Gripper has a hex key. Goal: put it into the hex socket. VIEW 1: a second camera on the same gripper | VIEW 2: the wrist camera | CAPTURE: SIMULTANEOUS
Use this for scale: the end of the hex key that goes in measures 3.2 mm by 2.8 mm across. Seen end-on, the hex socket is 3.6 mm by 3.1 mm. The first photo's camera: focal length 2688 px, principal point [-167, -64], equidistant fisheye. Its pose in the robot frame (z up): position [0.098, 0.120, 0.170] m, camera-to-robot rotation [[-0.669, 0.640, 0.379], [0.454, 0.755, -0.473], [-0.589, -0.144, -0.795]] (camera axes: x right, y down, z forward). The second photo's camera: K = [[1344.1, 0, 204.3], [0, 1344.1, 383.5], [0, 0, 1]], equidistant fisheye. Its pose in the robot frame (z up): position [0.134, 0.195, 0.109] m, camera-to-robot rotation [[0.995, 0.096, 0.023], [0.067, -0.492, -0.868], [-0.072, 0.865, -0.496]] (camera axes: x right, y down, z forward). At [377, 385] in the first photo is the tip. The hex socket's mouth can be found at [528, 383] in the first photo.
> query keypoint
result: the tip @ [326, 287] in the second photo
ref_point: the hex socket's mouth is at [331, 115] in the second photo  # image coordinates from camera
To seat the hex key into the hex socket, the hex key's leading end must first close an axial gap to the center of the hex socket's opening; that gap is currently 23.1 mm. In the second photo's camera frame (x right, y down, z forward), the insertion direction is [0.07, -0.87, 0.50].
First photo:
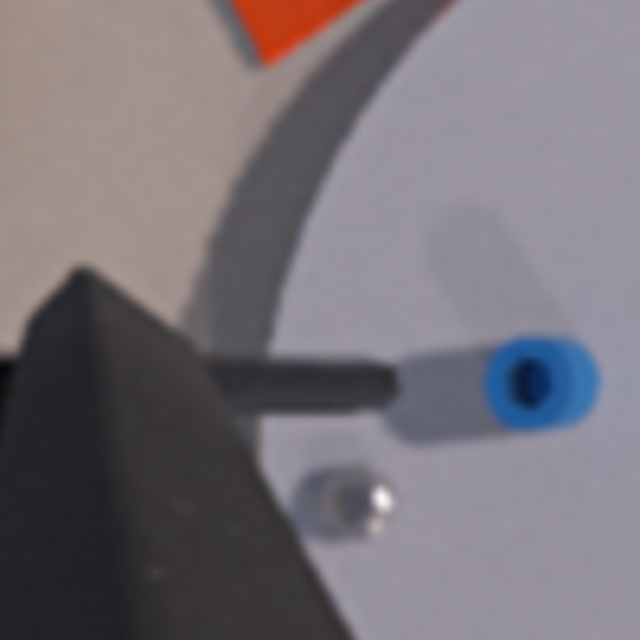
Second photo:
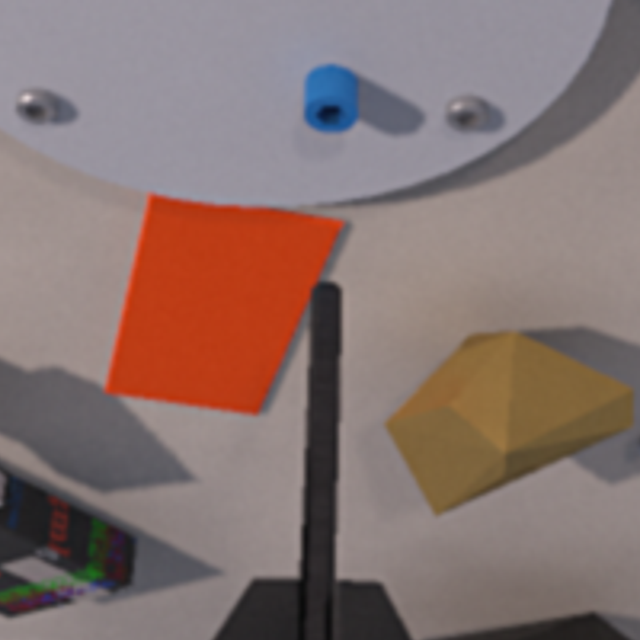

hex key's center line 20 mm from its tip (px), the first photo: [206, 385]
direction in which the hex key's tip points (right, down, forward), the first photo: [0.59, 0.14, 0.79]
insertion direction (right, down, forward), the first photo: [0.59, 0.14, 0.80]
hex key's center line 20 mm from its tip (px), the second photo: [321, 466]
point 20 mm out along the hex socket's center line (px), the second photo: [327, 262]
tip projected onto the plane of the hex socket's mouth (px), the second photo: [330, 114]
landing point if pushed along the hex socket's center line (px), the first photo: [529, 383]

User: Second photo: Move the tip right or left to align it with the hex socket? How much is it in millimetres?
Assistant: 0.0 mm

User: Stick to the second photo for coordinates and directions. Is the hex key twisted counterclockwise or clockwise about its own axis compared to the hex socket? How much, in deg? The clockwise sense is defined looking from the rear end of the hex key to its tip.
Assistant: Hard to tell from this view: probably between 19 deg clockwise and 11 deg counterclockwise. A closer look or another angle would help.

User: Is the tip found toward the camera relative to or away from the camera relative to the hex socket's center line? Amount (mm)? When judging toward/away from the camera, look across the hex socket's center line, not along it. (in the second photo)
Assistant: 0.0 mm
